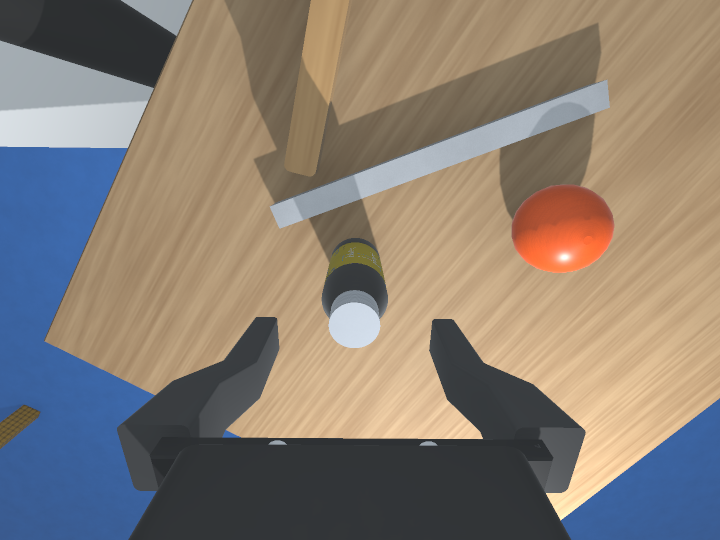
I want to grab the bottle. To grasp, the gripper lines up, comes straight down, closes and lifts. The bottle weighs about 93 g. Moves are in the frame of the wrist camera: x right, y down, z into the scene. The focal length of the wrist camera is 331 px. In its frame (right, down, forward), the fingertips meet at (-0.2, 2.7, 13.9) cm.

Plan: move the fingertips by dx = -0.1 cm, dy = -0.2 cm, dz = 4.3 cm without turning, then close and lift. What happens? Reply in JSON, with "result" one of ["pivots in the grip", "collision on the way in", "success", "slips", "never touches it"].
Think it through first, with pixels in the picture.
Open fingertips: (296, 315) and (412, 316)
Their height above the table: 10.5 cm
Way in: clear.
The fingers overlap it by 0.5 cm from their tips.
Width at the pads: 2.7 cm
Once gripped, the pads press on it head-on.
Weight: about 93 g
Center of mass: (355, 283), 0.4 cm horizontally from the middle of where it's gripped
The pads can hold that.
Answer: {"result": "success"}
